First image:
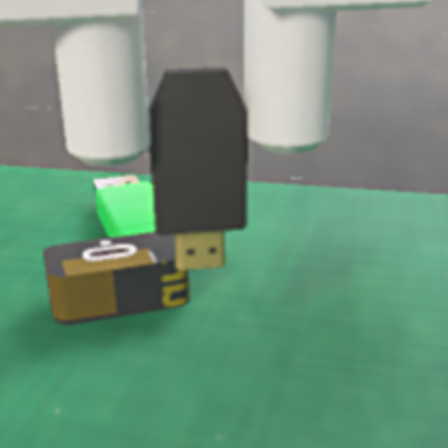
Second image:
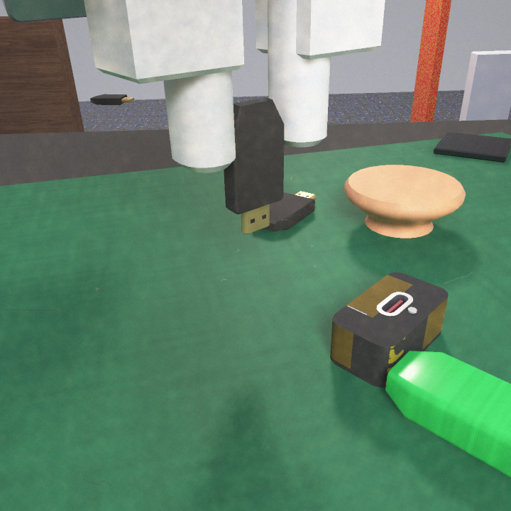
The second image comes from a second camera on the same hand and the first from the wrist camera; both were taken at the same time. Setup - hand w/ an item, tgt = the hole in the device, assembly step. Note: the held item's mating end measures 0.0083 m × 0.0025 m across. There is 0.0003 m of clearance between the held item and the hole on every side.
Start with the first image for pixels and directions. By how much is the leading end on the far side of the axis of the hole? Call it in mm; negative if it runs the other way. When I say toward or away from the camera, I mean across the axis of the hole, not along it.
-33.0
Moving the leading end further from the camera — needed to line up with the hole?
yes
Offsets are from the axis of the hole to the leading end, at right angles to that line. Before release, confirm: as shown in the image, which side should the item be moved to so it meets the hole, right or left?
Left
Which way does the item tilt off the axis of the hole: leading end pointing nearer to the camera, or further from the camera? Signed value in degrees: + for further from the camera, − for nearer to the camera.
-1.4
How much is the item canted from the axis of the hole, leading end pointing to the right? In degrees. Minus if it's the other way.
-0.4
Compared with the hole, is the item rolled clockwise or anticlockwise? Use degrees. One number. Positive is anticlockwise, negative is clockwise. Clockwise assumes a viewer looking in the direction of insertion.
-9.0
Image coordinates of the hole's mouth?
(109, 252)
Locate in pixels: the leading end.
(201, 266)
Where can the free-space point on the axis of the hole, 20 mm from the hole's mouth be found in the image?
(101, 161)
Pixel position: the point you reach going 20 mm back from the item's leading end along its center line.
(198, 149)
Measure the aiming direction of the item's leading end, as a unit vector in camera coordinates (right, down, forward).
[0.02, 0.88, 0.47]
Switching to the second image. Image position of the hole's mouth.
(395, 303)
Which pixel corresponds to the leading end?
(255, 228)
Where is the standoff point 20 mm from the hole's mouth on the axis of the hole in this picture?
(405, 227)
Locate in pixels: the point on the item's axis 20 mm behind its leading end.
(254, 153)
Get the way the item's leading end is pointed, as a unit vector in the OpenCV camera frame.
[0.02, 0.86, 0.51]
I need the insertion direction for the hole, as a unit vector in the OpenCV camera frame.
[0.03, 0.87, 0.49]
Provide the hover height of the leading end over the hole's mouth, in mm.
11.7 mm
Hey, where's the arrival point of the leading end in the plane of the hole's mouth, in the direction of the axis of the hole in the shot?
(256, 268)
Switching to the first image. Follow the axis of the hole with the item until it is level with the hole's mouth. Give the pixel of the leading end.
(202, 326)
